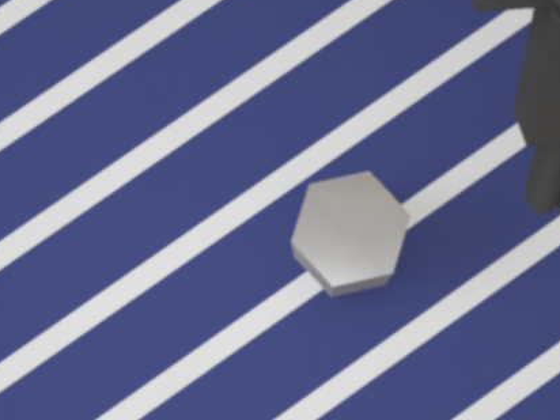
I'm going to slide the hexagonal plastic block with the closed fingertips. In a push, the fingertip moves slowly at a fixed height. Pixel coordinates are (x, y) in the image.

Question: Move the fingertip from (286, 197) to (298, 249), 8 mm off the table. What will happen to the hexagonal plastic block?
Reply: It slides, and turns counterclockwise by about 20° (seen from above).
